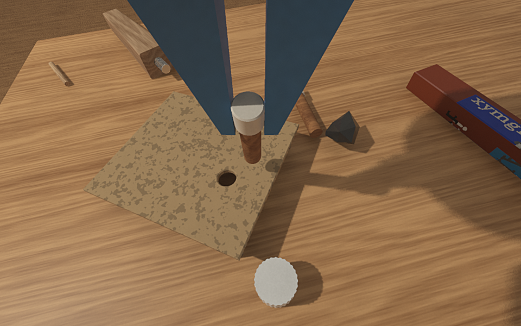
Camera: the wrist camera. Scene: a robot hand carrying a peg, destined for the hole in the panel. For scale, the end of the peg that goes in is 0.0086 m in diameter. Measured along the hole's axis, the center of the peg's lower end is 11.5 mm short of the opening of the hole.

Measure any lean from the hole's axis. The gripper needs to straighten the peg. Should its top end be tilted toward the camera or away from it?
away
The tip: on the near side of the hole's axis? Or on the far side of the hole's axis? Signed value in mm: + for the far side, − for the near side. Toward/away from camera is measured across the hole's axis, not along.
1.7
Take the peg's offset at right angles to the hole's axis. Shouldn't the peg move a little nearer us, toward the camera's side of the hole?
Yes
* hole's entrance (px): (226, 177)
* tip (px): (252, 155)
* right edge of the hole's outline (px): (236, 175)
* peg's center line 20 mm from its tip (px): (251, 140)
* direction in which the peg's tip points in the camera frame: [0.00, 0.30, 0.96]
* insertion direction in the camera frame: [0.06, 0.56, 0.82]
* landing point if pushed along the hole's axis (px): (254, 168)
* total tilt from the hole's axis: 17 deg
